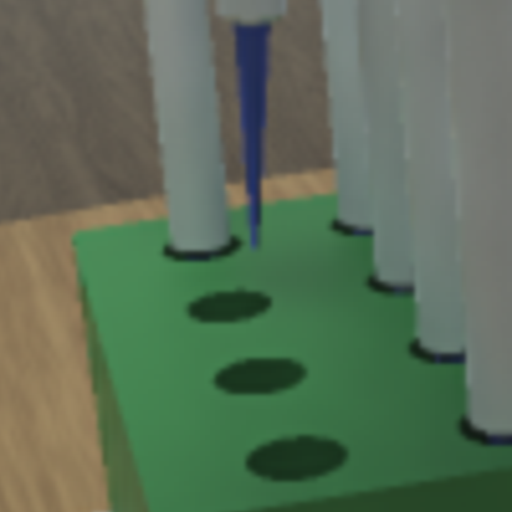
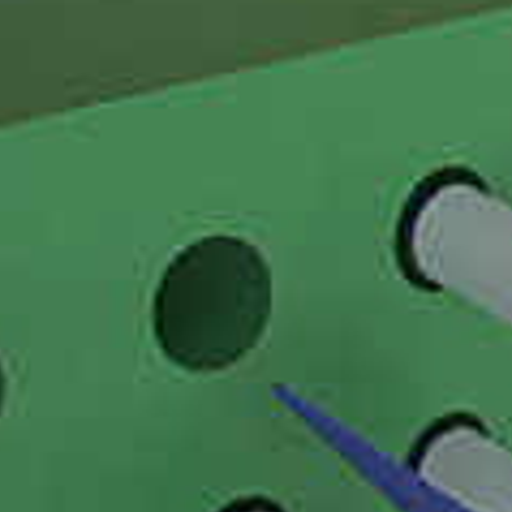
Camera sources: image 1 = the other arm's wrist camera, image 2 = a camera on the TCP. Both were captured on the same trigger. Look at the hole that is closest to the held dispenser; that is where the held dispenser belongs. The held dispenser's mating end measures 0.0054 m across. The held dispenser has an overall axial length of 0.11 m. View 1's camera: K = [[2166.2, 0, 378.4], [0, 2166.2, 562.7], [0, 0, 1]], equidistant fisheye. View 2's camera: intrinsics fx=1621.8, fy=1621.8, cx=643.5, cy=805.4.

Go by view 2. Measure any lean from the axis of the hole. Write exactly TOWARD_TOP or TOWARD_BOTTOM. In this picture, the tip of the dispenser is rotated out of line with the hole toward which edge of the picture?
TOWARD_TOP
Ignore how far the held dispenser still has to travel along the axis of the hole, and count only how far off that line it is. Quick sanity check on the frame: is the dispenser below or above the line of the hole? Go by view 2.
Below
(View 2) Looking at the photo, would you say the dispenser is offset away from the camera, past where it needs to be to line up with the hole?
Yes
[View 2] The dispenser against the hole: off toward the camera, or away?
away
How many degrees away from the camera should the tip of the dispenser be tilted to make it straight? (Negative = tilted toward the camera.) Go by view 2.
3°
